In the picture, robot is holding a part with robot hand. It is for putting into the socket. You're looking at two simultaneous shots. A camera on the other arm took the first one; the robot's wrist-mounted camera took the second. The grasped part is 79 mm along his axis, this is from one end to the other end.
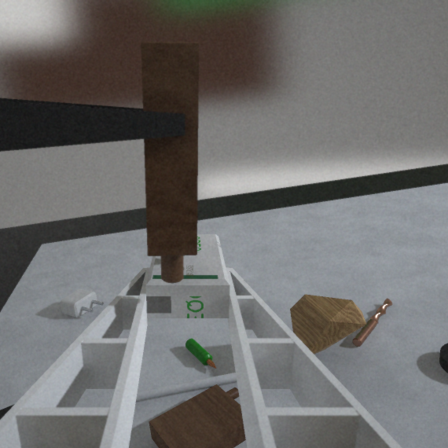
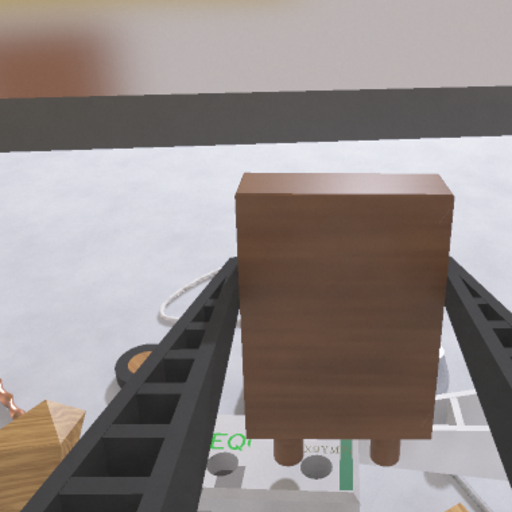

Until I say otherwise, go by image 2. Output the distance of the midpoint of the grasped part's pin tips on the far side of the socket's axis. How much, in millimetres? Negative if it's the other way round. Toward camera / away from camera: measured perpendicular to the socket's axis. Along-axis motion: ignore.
-1.9
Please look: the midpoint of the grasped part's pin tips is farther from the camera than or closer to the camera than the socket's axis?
Closer
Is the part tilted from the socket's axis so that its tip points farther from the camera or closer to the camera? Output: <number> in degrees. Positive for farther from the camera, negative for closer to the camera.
0
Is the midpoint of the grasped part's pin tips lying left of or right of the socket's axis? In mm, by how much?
Right, 18.7 mm
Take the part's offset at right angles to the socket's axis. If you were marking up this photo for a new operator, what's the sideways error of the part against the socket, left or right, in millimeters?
Right, 18.7 mm
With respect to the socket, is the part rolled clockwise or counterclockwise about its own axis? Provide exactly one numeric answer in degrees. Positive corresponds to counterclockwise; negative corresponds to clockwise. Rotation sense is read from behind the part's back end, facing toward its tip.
3
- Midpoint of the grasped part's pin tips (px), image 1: x=172, y=265
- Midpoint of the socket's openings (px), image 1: x=174, y=257
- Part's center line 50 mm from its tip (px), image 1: x=170, y=136
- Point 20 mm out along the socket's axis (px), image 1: x=174, y=213
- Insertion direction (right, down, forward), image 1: [0.00, 0.96, 0.28]
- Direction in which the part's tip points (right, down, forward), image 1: [0.00, 0.96, 0.29]
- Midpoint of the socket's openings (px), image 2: x=269, y=465
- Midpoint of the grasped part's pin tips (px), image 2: x=336, y=457
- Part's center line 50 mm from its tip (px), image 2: x=340, y=295
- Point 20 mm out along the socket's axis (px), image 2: x=266, y=406
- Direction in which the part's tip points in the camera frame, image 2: [-0.01, 0.93, 0.36]
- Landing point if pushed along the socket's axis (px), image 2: x=336, y=468
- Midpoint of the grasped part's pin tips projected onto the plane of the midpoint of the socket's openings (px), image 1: x=172, y=274
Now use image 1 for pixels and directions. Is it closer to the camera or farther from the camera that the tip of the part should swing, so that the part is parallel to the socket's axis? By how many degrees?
Closer, 1 degree
